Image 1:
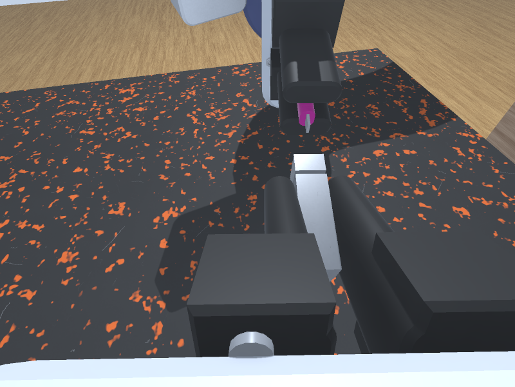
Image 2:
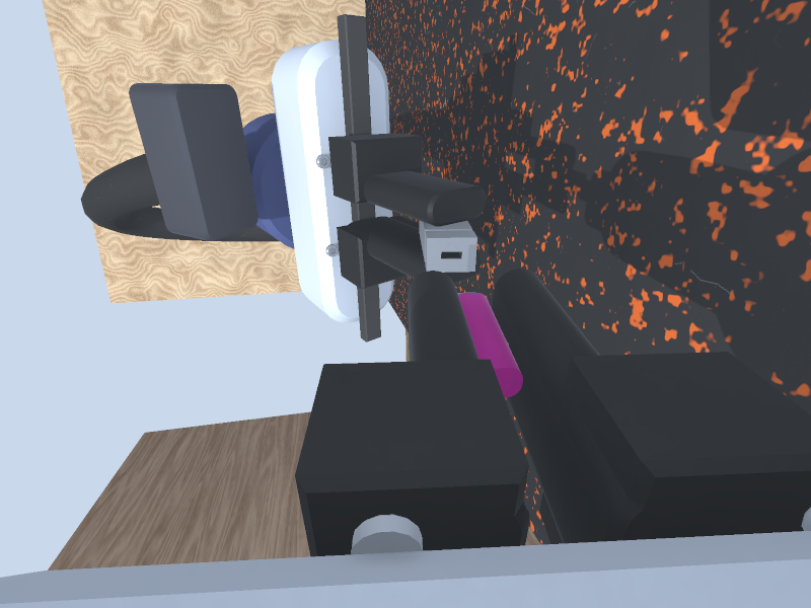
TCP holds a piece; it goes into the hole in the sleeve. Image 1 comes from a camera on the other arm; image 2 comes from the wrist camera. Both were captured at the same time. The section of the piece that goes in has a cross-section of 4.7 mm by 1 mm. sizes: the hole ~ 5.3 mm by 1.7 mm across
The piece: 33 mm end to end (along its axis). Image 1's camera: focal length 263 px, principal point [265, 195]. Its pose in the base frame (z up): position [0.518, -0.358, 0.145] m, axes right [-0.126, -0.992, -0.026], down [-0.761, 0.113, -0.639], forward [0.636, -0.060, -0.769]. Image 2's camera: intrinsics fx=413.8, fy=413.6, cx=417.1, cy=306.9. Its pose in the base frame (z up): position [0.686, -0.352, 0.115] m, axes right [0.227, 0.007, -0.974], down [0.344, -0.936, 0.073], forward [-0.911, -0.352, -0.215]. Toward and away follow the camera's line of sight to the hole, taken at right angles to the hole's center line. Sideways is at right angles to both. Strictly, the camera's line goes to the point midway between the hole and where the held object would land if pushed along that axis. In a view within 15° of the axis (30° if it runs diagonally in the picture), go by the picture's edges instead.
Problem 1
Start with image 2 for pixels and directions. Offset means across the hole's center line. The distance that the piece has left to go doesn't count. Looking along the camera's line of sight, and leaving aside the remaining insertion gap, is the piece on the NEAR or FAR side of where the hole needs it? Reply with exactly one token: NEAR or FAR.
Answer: FAR

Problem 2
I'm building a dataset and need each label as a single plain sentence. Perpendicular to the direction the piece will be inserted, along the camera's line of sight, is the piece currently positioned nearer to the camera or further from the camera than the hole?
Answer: It is positioned further from the camera.

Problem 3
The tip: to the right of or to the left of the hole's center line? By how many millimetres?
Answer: Right, 0.1 mm

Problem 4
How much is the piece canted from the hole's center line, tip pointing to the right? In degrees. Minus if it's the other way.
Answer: 0

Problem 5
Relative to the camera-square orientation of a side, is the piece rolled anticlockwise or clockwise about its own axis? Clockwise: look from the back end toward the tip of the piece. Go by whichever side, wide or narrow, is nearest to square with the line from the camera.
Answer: Clockwise
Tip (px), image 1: [308, 128]
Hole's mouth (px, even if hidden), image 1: [305, 166]
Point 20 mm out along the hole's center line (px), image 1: [301, 124]
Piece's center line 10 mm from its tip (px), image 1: [305, 110]
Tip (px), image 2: [466, 294]
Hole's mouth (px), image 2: [451, 255]
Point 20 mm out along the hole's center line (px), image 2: [462, 285]
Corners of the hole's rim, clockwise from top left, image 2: [441, 252], [461, 252], [461, 258], [441, 258]
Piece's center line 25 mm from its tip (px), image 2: [487, 354]
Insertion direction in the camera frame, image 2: [-0.05, -0.45, 0.89]
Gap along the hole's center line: 18.6 mm
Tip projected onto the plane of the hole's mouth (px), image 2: [455, 265]
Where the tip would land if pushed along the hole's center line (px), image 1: [313, 168]

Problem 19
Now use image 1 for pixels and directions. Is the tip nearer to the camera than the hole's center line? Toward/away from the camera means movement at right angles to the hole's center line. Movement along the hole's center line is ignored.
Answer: No

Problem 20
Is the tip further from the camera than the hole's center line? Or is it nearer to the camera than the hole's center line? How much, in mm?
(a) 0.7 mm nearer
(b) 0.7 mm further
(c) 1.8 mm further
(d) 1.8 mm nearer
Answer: c
